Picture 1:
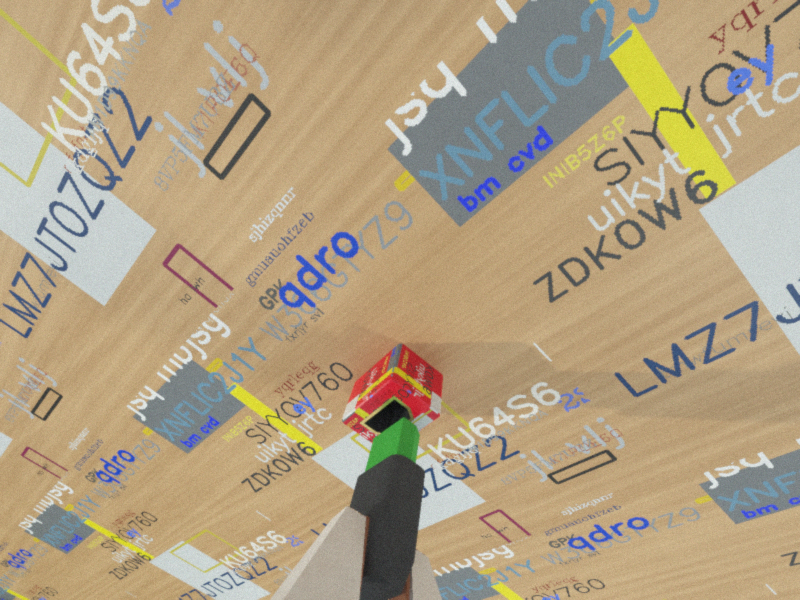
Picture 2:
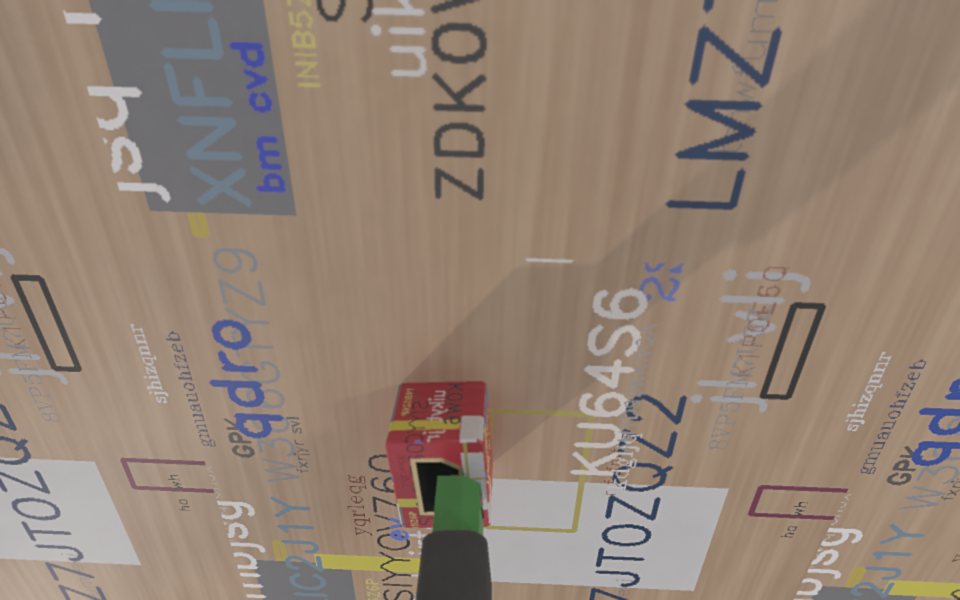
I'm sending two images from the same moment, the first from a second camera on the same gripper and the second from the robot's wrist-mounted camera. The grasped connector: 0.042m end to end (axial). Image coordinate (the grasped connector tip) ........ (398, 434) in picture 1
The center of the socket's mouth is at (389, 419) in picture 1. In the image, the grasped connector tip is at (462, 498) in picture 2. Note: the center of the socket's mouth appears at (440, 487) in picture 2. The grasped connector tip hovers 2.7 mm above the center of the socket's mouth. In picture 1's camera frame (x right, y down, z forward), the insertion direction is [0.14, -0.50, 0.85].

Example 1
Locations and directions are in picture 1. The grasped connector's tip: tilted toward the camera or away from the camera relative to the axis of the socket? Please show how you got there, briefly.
Tip at (398, 434)
30 mm back along its center line: (378, 536)
If it were straight, that would be at (380, 534)
The difference has a component of 2.9 px away from the camera
At about 2.37 px/mm, that's 2.9 / 2.37 = 1.2 mm
Its rear end leans asin(1.2 / 30) = 2° that way, so its tip points toward the camera
=> toward

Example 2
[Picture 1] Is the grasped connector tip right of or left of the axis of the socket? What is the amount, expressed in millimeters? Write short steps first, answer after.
Tip at (398, 434), socket at (389, 419)
Gap along the axis ≈ 2.7 mm
Pushed straight in, it lands at (400, 427)
Its miss has a component of 12.3 px right
Scale that way ≈ 3.32 px/mm
Offset = 12.3 / 3.32 = 3.7 mm
=> right, 3.7 mm

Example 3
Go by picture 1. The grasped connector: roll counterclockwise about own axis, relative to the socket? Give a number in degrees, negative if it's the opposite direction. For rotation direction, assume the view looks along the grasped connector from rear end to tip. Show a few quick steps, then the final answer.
Across its tip, its midline runs from (388, 427) to (408, 441)
Matched to the socket, that would run from (388, 427) to (408, 441)
So it's rolled about 0°
=> 0

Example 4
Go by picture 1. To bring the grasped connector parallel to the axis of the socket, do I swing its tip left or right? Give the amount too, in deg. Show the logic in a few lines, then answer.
Tip at (398, 434)
30 mm back along its center line: (378, 536)
If it were straight, that would be at (380, 534)
The difference has a component of 1.7 px left
At about 4.25 px/mm, that's 1.7 / 4.25 = 0.4 mm
Its rear end leans asin(0.4 / 30) = 1° that way, so its tip points right
=> left, 1 degree

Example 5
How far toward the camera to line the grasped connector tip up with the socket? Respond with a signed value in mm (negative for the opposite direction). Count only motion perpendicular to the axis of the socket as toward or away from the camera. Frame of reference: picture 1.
2.7

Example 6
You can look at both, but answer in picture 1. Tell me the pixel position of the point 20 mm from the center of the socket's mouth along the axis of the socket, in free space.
(376, 477)

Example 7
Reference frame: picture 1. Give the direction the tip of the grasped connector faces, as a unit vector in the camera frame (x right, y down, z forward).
[0.16, -0.53, 0.83]

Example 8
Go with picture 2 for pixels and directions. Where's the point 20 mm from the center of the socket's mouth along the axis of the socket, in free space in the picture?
(429, 578)

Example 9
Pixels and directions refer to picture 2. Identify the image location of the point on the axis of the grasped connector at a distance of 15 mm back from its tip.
(457, 569)

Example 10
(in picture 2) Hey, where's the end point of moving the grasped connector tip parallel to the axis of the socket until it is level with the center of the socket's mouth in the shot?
(462, 488)
